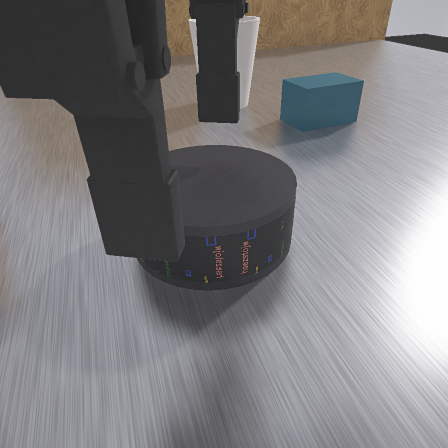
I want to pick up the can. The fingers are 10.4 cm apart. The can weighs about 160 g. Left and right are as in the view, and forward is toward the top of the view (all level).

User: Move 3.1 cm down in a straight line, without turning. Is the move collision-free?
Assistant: No
